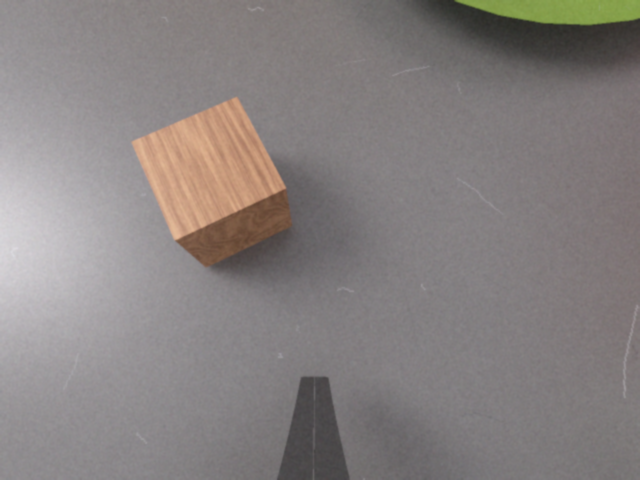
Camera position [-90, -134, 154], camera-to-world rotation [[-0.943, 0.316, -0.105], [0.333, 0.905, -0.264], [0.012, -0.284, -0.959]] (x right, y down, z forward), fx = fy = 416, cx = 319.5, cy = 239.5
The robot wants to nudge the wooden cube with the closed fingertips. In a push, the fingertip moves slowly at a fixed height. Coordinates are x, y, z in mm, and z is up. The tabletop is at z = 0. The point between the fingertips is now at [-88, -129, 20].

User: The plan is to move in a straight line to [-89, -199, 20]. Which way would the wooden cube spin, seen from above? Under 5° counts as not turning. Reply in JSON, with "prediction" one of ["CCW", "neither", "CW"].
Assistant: {"prediction": "CCW"}

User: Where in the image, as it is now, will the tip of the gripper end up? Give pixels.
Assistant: [251, 181]

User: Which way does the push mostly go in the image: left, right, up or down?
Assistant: up

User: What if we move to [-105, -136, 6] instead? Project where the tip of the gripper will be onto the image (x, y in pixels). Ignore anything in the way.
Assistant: [354, 343]
